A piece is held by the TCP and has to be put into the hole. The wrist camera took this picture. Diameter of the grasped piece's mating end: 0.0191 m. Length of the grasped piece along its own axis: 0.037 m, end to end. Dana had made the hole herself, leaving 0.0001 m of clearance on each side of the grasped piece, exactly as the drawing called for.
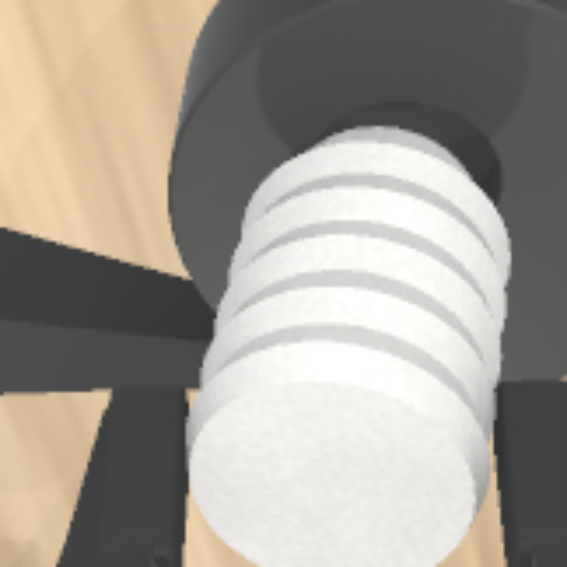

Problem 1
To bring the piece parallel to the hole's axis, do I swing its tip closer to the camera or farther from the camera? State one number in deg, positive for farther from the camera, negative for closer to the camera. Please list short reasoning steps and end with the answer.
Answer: Tip at (383, 203)
30 mm back along its center line: (342, 424)
If it were straight, that would be at (375, 430)
The difference has a component of 4.2 px closer to the camera
At about 8.6 px/mm, that's 4.2 / 8.6 = 0.5 mm
Its back end leans asin(0.5 / 30) = 1° that way, so its tip points farther from the camera
Answer: -1
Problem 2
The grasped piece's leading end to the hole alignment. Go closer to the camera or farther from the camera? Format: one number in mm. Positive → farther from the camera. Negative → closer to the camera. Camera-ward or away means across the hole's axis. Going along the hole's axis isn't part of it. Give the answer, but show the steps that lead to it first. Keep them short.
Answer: Tip at (383, 203), hole at (403, 181)
Gap along the axis ≈ 3.7 mm
Pushed straight in, it lands at (384, 179)
Its miss has a component of 0.5 px closer to the camera
Scale that way ≈ 8.06 px/mm
Offset = 0.5 / 8.06 = 0.1 mm
Answer: 0.1
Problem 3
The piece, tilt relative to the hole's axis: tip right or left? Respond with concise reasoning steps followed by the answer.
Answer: Tip at (383, 203)
30 mm back along its center line: (342, 424)
If it were straight, that would be at (375, 430)
The difference has a component of 32.6 px left
At about 12.01 px/mm, that's 32.6 / 12.01 = 2.7 mm
Its back end leans asin(2.7 / 30) = 5° that way, so its tip points right
Answer: Right
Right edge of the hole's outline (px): (502, 184)
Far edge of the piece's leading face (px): (381, 276)
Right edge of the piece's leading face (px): (477, 211)
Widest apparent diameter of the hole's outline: 197 px
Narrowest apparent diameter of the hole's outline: 154 px
